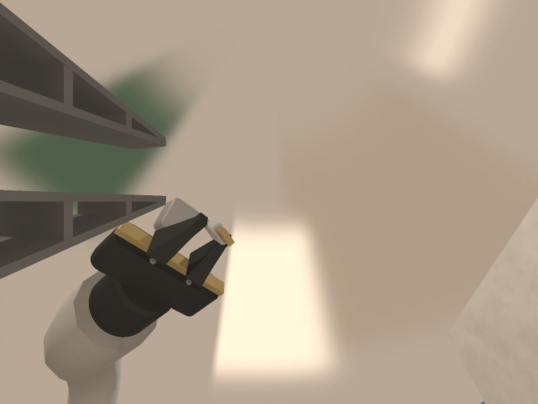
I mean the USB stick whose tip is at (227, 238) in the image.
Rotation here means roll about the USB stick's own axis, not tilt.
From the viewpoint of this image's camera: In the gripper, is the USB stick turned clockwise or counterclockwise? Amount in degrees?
17.3° clockwise
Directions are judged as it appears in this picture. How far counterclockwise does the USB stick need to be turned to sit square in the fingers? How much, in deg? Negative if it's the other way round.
+17.3
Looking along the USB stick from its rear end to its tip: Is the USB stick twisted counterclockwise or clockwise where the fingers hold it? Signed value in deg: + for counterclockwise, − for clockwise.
+17.3
